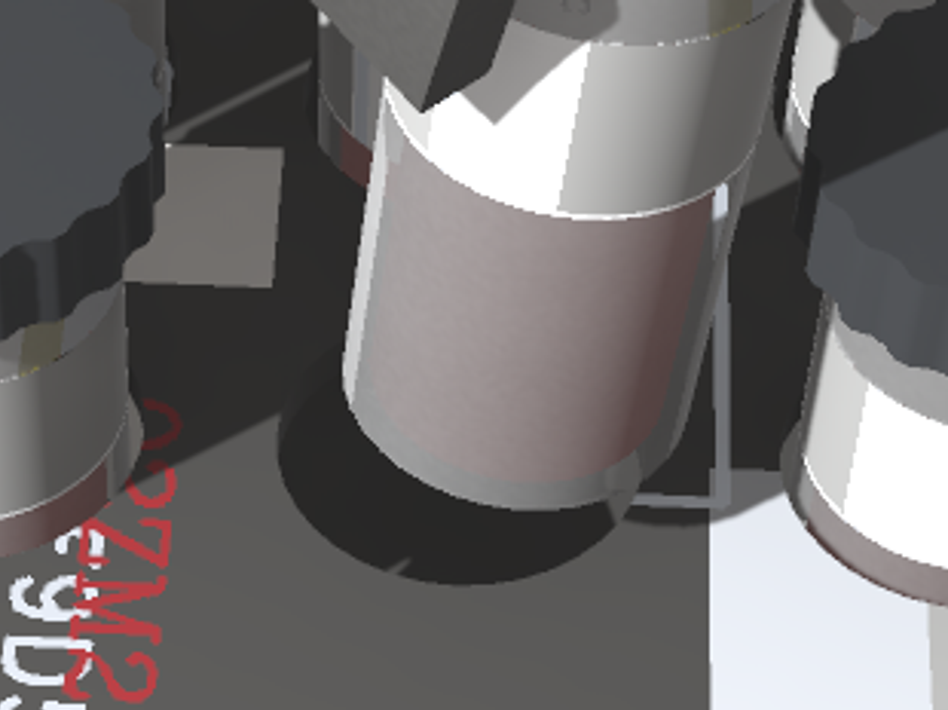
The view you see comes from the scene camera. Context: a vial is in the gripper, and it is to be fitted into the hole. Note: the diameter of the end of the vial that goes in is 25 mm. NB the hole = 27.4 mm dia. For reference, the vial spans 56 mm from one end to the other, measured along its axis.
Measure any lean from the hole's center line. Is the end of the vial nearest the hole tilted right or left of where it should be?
left
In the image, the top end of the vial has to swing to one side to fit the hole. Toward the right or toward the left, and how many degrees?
Toward the left, 4.6°
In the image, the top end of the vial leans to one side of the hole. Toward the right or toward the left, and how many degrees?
Toward the right, 4.6°
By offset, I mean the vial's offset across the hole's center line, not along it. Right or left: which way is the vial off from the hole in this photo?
It's off to the right.
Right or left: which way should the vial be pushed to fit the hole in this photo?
It should be pushed to the left.
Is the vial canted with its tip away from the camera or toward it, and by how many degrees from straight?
Tip toward the camera, 2.8°
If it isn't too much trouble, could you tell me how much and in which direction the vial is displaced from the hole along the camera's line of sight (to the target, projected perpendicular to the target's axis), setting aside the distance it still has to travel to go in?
2.5 mm toward the camera
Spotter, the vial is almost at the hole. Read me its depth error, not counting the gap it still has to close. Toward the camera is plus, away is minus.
+2.5 mm
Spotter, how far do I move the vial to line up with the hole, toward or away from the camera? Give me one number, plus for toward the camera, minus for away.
-2.5 mm
